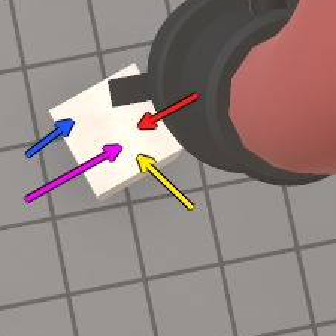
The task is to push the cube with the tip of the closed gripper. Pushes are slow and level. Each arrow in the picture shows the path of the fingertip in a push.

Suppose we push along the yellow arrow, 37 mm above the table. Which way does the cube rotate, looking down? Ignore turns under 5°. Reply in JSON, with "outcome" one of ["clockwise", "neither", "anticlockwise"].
{"outcome": "neither"}
